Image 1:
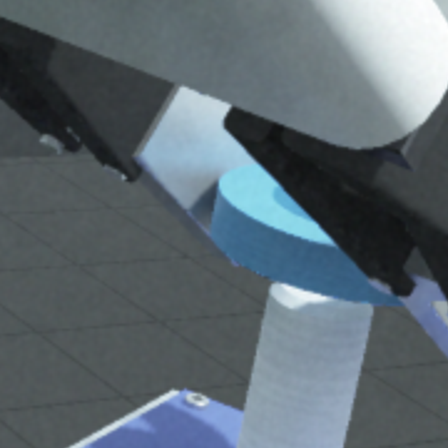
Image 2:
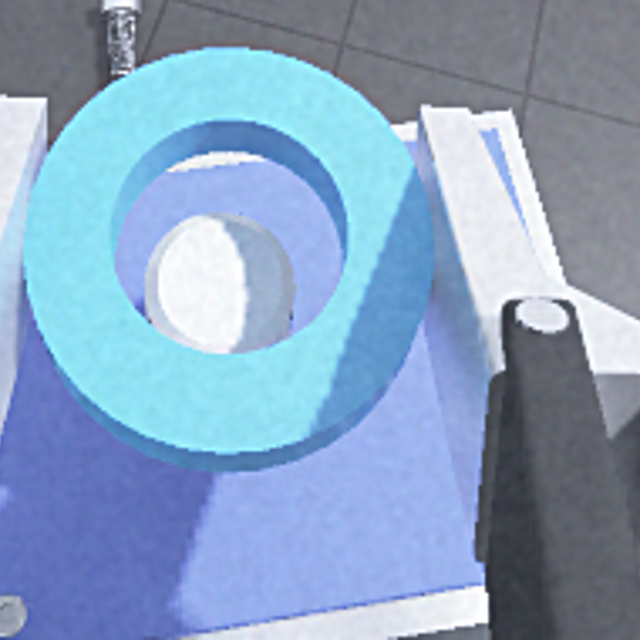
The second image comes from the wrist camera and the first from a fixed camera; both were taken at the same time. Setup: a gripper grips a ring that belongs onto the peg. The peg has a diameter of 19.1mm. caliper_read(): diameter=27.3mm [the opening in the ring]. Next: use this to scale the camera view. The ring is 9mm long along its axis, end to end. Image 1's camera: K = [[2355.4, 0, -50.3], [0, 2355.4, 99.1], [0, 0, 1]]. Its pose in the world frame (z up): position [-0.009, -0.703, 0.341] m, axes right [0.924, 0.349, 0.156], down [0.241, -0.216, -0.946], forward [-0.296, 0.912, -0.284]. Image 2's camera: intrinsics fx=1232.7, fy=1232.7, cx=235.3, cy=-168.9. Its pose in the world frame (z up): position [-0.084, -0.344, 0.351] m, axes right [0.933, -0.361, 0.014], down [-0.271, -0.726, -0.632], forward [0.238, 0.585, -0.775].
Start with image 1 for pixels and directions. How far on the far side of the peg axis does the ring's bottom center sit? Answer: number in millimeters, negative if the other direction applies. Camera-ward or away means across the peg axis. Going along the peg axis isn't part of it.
-0.4
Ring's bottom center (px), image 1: [336, 255]
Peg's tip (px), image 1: [323, 290]
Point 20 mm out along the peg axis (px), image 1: [345, 188]
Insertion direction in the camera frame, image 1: [-0.16, 0.95, 0.28]
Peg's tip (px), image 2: [220, 280]
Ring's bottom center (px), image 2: [228, 259]
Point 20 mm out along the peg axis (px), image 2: [220, 218]
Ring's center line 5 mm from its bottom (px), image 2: [229, 243]
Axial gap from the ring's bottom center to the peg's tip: 7.2 mm
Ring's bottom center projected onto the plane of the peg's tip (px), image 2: [228, 280]
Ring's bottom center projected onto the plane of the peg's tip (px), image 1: [328, 292]
